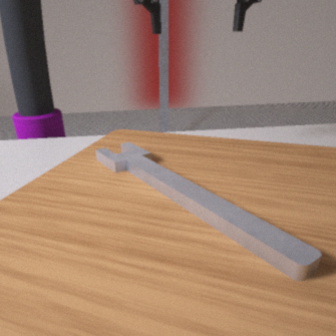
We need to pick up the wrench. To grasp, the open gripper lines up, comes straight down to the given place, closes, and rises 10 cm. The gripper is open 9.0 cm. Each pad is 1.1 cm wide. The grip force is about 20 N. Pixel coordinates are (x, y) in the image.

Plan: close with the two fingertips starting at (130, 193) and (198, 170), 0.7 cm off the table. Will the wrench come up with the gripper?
Yes.
